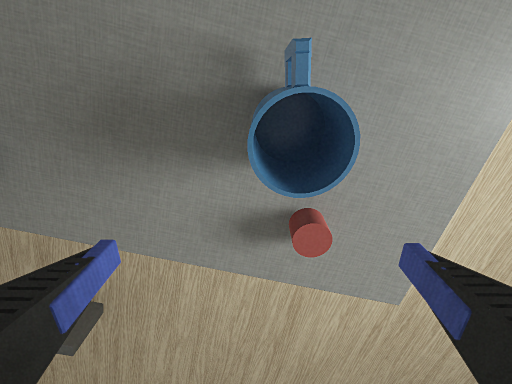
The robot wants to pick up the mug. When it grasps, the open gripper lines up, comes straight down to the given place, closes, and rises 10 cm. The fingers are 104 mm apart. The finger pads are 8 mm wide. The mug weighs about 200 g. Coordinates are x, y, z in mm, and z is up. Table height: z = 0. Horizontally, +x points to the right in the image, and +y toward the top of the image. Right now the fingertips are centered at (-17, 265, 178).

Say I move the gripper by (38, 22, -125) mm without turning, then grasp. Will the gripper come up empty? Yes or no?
No

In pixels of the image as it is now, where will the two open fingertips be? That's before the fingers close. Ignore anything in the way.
(242, 133) and (374, 134)
